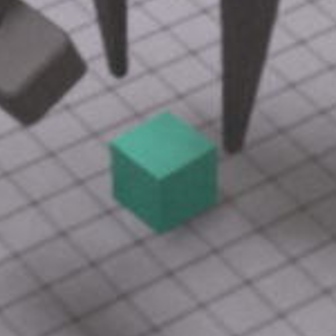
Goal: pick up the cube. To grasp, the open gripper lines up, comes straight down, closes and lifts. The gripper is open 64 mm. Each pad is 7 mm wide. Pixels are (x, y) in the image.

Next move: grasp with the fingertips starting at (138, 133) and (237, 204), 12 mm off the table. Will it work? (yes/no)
yes
